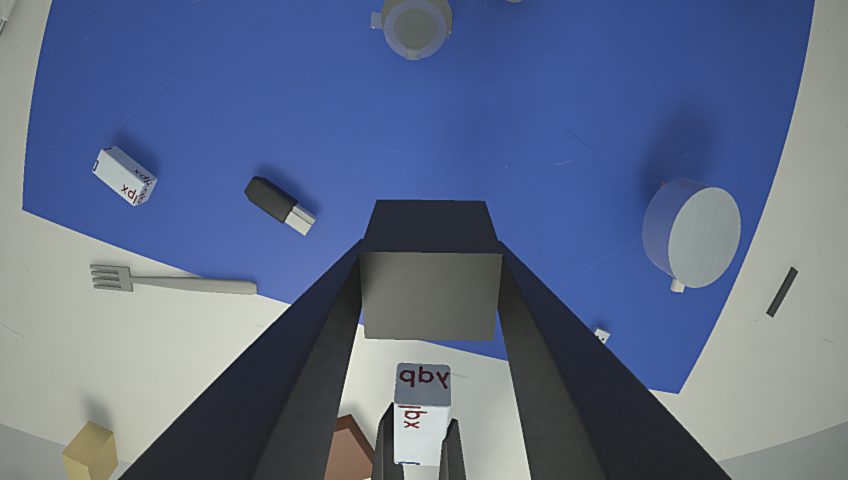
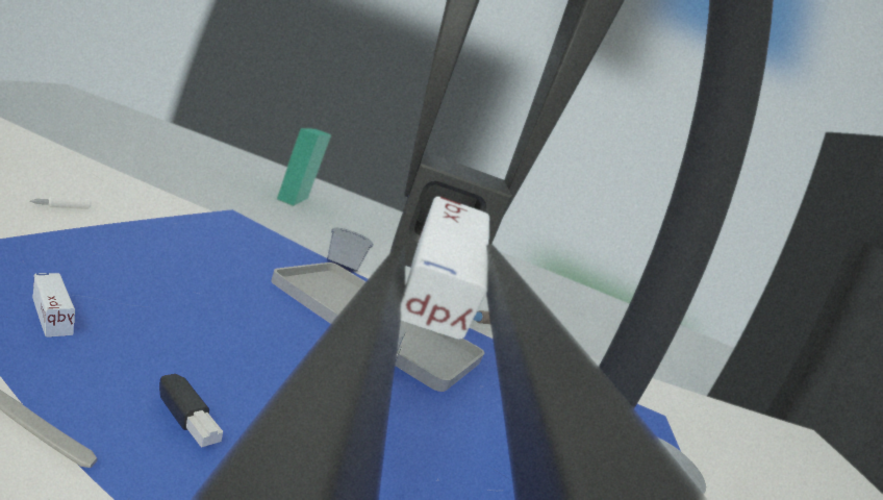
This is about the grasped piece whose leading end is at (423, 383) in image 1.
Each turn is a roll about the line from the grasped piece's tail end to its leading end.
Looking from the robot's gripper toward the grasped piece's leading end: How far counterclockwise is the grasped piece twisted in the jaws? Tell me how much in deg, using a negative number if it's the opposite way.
-19.1
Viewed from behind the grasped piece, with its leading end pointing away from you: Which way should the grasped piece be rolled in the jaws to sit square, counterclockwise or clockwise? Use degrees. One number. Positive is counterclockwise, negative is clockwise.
19.1
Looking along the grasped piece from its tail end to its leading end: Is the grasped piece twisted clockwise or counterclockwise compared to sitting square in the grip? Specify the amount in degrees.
clockwise, 19.1°
